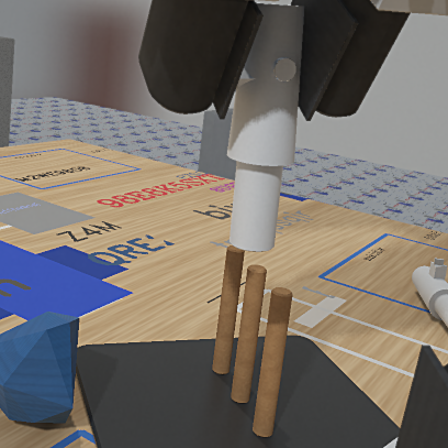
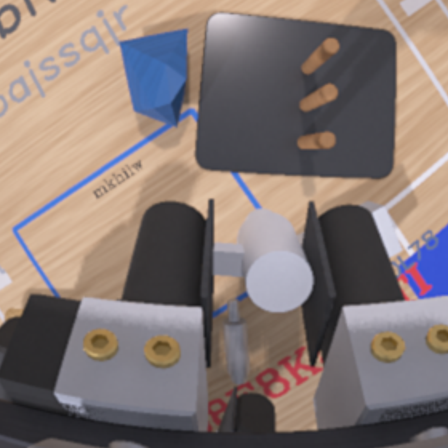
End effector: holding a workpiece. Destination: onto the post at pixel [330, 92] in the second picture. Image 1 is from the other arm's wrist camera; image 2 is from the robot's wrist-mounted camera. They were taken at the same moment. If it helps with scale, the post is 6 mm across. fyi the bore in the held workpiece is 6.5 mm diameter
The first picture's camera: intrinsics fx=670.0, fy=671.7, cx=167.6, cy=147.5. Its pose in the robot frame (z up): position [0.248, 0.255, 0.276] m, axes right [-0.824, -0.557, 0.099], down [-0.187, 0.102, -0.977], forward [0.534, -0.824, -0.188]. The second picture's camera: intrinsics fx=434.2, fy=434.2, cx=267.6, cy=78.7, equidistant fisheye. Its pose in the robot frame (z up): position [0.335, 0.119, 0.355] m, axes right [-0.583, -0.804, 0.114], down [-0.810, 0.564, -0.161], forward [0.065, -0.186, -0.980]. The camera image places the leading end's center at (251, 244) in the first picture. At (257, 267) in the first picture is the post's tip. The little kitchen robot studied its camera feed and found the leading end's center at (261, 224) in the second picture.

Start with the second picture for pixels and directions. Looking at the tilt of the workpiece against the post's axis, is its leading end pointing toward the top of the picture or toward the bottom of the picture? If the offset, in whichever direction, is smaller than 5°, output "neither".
neither
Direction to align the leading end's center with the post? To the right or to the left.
right
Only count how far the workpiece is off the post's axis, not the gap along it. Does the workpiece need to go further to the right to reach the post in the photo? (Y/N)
Y
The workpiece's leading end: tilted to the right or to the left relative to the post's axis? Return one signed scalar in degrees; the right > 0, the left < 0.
2
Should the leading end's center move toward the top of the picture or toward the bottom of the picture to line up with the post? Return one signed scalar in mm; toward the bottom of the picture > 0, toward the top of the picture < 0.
-43
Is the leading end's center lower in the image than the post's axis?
yes
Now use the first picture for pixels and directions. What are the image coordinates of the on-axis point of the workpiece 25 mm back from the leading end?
(262, 136)
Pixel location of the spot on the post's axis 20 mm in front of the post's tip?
(265, 204)
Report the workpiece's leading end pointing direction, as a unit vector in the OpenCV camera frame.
[-0.07, 0.97, 0.22]
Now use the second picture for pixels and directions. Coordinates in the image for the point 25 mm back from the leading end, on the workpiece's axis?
(268, 245)
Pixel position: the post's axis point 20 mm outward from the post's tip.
(346, 83)
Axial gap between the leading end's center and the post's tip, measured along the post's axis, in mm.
24 mm
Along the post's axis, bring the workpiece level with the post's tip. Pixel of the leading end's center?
(255, 213)
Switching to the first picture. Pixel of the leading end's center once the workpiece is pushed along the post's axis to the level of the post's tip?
(239, 340)
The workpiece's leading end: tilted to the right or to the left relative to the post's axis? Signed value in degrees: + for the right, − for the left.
1
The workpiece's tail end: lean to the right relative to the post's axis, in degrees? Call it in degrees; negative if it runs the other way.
-1
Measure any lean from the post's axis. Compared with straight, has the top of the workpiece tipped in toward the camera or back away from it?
It has tipped 2 degrees in toward the camera.
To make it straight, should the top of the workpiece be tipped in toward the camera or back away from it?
It should be tipped 2 degrees back away from the camera.
